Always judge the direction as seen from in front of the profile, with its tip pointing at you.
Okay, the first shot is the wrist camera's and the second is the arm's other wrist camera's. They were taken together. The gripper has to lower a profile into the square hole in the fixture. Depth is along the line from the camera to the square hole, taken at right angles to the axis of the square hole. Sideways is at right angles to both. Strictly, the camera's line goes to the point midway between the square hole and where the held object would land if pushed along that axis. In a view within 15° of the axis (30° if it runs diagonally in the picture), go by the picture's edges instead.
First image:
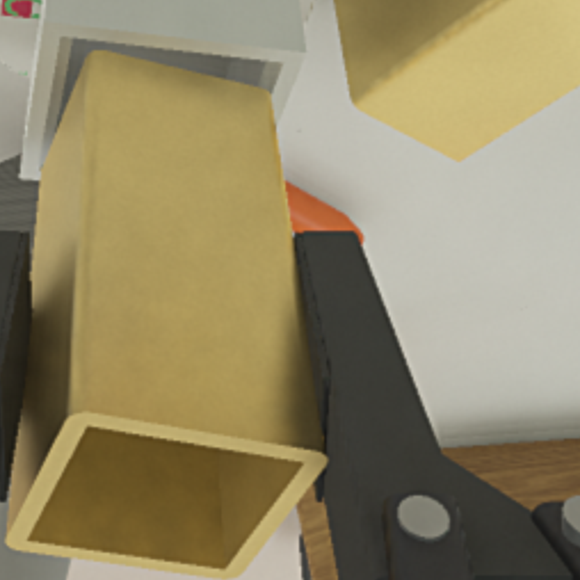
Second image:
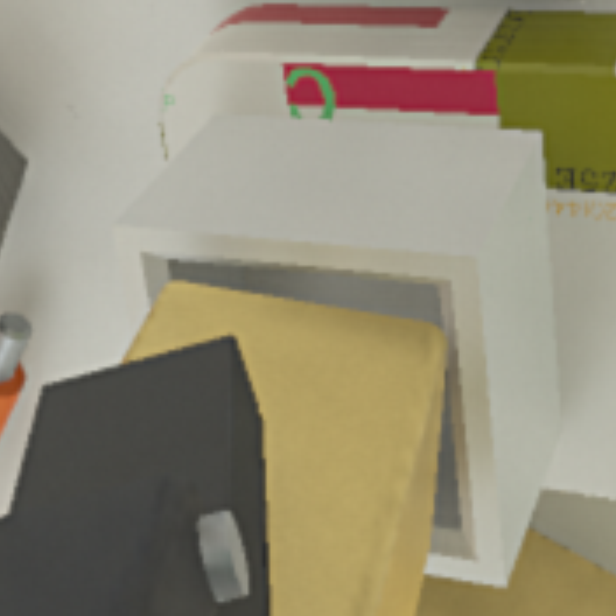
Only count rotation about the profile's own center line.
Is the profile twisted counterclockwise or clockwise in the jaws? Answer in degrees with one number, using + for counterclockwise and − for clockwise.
19
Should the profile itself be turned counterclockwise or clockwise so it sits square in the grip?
clockwise
